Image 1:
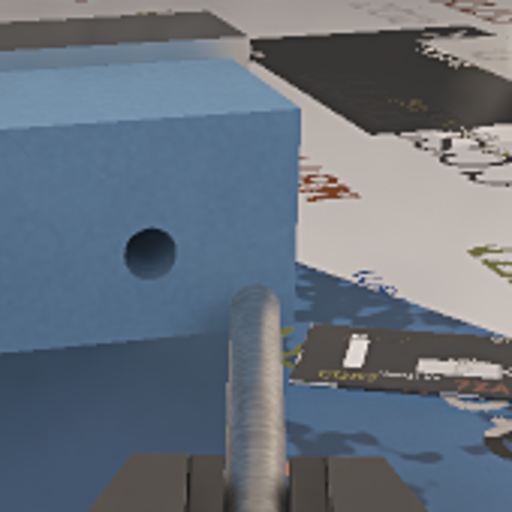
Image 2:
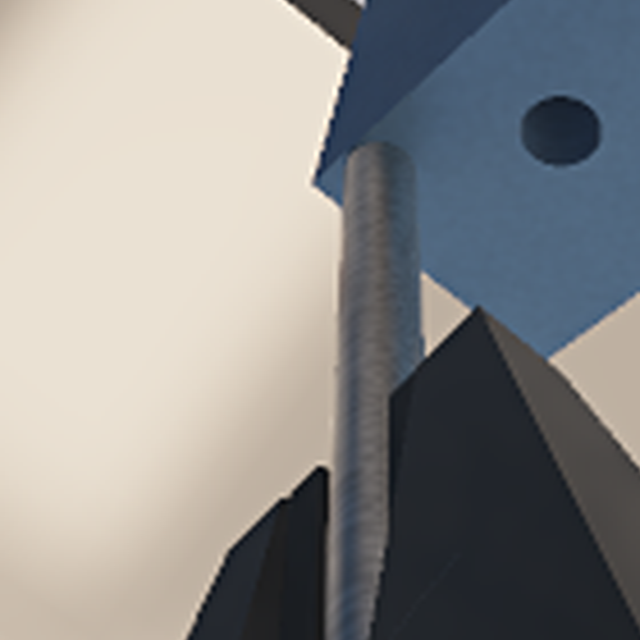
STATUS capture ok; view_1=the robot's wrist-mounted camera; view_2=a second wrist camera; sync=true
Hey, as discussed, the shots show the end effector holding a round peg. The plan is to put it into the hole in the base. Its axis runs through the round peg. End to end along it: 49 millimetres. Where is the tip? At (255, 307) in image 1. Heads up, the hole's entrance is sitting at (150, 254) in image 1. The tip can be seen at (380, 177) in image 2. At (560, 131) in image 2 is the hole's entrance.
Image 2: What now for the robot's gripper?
Swing the round peg's tail end 6° left and 14° to the far side, pivoting on its tip. Shift the round peg 9 mm right and 5 mm to the near side. Then push it straight in.
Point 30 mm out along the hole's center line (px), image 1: (241, 400)
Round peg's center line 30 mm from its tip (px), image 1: (256, 484)
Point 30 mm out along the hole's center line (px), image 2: (504, 514)
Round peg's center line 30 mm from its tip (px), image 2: (379, 442)
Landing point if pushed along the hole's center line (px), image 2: (382, 170)
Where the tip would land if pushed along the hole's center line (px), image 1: (253, 304)
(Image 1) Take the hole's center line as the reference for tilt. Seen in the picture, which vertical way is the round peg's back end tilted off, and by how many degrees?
Down, 2°
